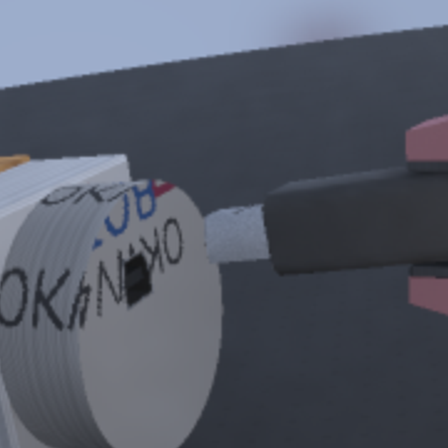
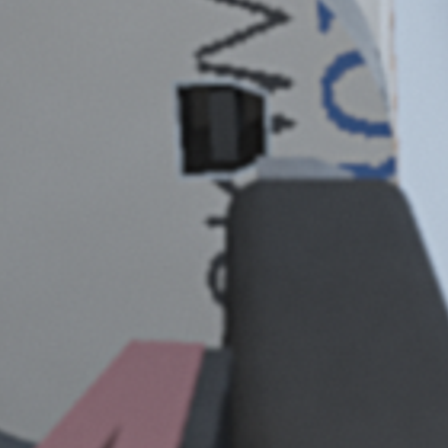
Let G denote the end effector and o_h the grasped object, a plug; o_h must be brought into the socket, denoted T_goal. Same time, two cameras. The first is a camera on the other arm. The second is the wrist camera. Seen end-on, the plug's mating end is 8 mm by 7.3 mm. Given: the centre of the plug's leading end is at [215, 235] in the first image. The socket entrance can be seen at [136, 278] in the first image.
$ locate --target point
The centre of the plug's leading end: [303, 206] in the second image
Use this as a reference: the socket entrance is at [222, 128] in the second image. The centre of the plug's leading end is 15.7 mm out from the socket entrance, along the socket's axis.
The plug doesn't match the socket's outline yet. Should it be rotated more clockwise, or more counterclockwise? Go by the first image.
It should be rotated more counterclockwise.

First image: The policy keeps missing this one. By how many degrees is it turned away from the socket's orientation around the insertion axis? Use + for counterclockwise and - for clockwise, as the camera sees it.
-4.6°

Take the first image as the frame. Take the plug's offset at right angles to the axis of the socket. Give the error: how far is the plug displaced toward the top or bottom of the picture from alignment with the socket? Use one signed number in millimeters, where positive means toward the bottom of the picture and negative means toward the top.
-7.1 mm

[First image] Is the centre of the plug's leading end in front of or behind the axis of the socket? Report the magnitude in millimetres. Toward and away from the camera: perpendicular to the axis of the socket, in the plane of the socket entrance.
in front, 1.7 mm

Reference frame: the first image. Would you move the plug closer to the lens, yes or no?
No

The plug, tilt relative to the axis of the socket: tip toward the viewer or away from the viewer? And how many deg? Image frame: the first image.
away, 1.7°

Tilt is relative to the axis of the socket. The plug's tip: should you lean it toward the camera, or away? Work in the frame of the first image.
toward

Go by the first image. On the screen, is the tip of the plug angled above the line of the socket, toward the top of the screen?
No
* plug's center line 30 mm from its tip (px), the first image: [395, 215]
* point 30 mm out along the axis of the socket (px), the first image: [302, 280]
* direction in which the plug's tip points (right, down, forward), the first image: [-0.80, 0.12, 0.59]
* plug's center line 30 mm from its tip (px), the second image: [342, 426]
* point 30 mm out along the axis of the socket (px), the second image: [189, 290]
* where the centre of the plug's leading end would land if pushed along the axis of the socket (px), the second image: [306, 132]
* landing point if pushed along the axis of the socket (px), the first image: [131, 236]

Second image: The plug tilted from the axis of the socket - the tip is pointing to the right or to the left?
left

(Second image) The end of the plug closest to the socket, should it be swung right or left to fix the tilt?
It should be swung right.
